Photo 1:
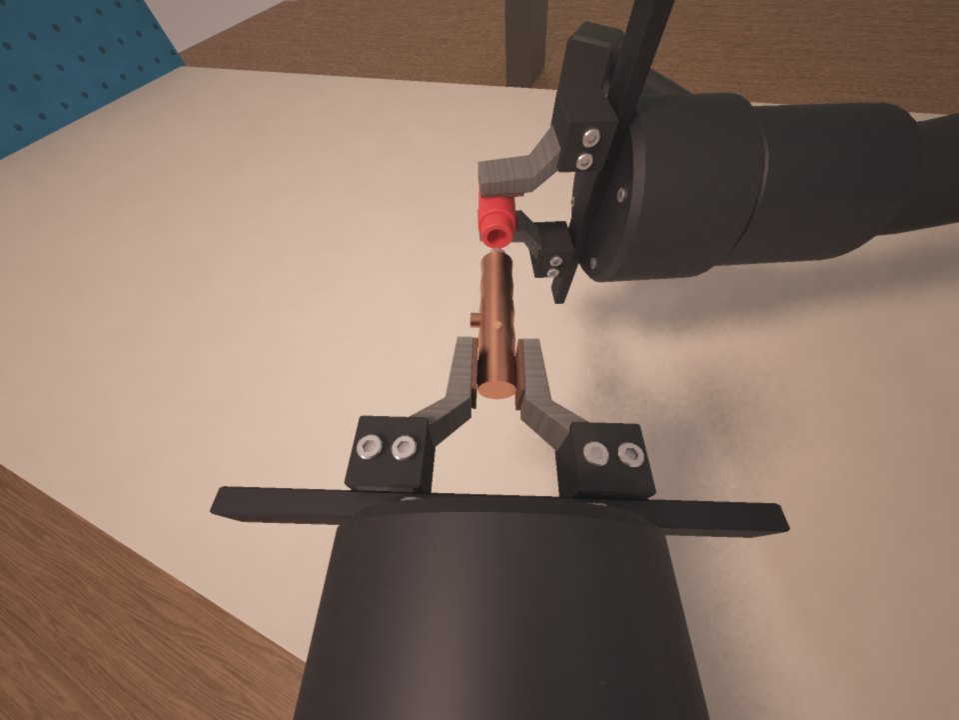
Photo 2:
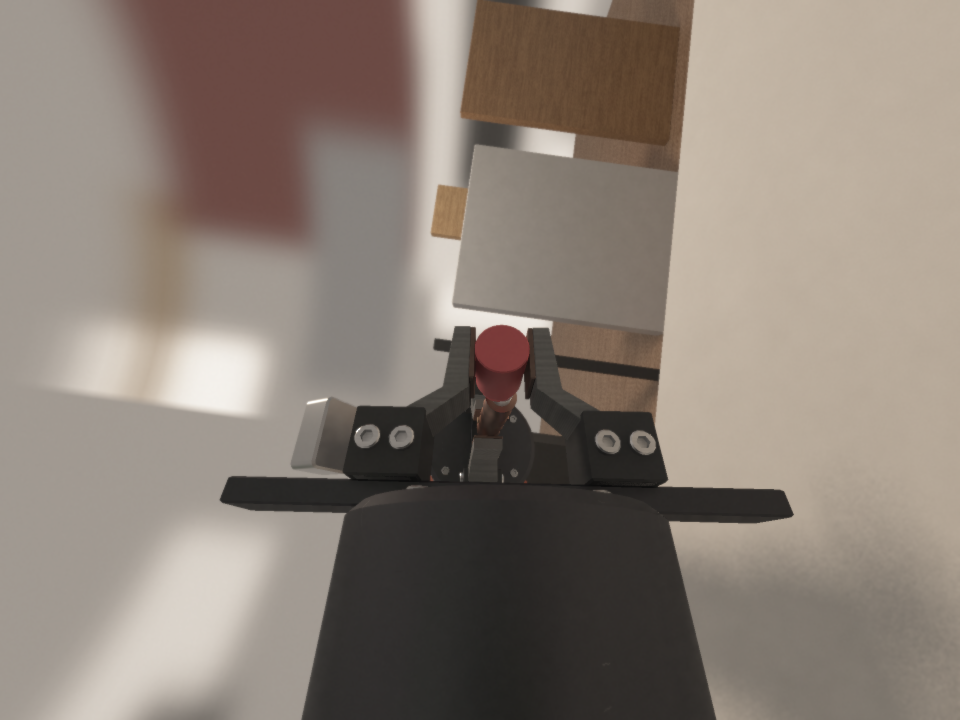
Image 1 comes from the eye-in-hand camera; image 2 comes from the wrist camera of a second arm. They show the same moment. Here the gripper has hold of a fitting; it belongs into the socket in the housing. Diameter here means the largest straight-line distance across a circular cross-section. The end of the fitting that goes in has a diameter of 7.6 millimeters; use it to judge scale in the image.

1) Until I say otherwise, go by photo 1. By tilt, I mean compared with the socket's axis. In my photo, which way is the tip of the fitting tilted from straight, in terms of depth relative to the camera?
Away from the camera

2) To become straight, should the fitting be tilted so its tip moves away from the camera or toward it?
It should be tilted so its tip moves toward the camera.

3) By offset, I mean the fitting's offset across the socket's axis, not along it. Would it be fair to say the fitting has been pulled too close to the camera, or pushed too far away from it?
pushed
